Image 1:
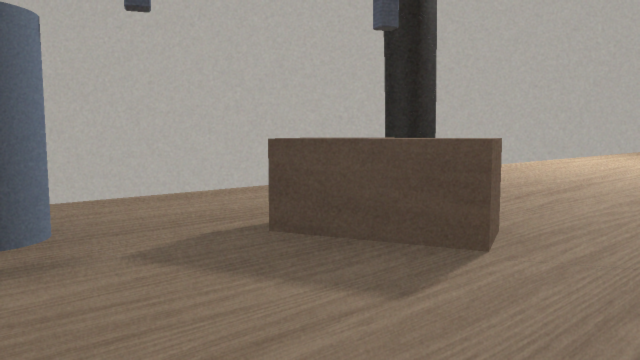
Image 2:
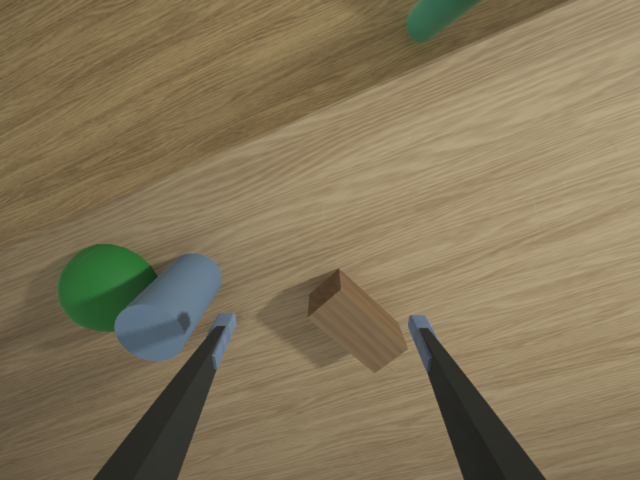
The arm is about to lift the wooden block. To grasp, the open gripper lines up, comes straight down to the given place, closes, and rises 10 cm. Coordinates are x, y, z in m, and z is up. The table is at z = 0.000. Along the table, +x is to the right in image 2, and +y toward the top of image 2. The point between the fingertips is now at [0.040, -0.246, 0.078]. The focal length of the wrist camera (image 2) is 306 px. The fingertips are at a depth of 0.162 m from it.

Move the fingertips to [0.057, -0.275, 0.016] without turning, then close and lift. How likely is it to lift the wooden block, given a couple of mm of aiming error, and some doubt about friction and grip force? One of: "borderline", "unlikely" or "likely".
borderline

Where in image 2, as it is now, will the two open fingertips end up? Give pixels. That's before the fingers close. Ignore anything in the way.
[284, 302] and [405, 303]

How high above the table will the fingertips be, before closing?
0.016 m
